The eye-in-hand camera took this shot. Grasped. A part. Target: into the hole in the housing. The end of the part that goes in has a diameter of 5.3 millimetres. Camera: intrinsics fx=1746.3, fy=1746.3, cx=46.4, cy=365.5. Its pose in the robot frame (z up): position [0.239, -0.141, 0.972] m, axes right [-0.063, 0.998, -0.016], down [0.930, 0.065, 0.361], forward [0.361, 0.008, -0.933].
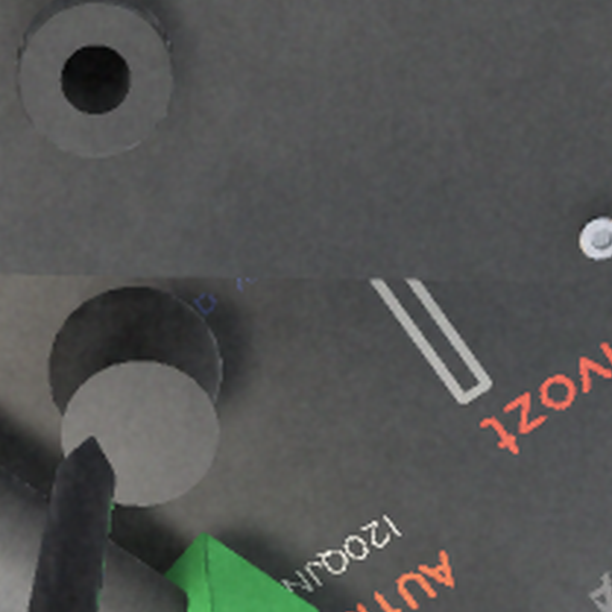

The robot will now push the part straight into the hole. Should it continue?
No. Tilt the part's rear end 5° right, pivoting on its tip. Move the part 1.5 mm right and 25.9 mm closer to the camera. Then guide it straight in.

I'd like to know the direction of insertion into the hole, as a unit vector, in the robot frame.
[0.00, 0.00, -1.00]

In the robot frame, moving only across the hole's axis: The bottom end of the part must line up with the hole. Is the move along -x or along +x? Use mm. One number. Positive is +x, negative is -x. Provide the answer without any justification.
-25.9

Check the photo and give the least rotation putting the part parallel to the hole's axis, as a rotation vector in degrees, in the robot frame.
[-4, -2, 0]
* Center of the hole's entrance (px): [95, 79]
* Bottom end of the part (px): [91, 439]
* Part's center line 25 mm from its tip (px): [68, 578]
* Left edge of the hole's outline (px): [60, 81]
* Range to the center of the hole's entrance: 18.3 cm
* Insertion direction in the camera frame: [0.02, -0.36, 0.93]
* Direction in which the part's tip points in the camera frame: [0.09, -0.39, 0.92]
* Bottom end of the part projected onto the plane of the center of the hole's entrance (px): [89, 316]
